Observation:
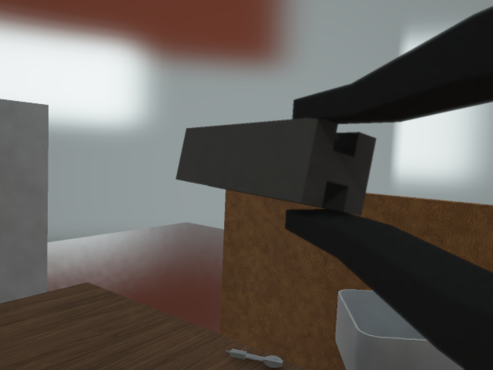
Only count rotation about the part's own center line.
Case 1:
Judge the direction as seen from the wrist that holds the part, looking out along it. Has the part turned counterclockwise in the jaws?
No

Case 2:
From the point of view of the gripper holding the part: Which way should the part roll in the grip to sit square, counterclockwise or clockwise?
Counterclockwise

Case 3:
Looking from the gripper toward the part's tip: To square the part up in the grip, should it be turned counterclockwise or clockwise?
Counterclockwise

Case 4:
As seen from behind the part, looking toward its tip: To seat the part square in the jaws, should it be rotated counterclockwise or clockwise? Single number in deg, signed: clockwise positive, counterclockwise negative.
-10.8
